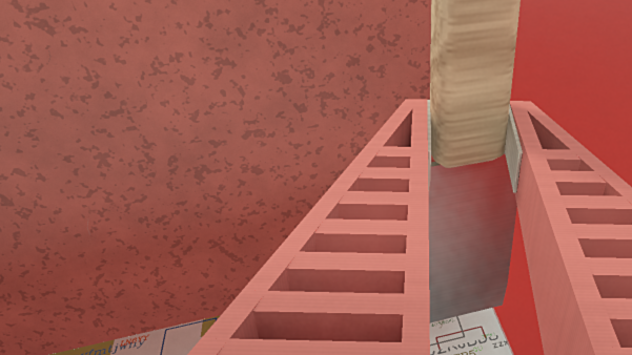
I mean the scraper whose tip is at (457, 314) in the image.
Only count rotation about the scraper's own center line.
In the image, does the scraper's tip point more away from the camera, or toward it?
away
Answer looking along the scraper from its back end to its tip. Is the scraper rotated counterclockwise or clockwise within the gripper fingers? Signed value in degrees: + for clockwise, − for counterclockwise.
-17
